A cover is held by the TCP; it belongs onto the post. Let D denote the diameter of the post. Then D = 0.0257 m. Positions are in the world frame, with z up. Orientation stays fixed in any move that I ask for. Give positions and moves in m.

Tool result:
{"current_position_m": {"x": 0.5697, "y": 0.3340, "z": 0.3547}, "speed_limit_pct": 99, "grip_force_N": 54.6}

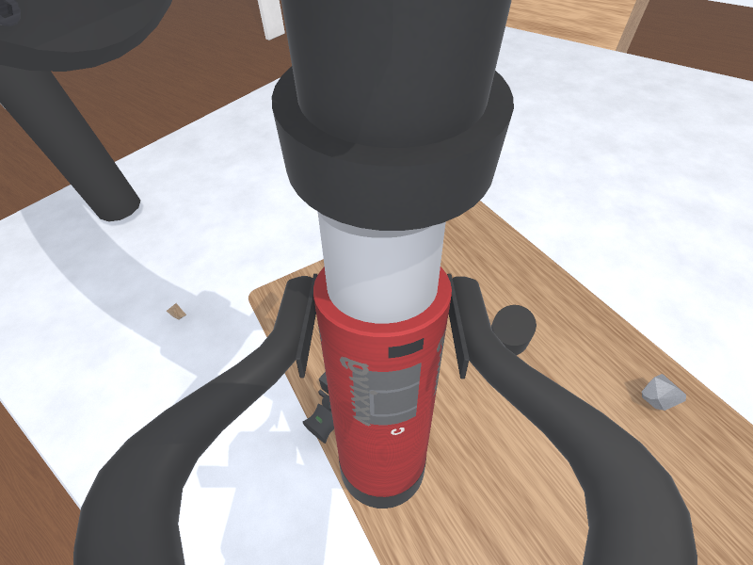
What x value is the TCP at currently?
0.5697 m
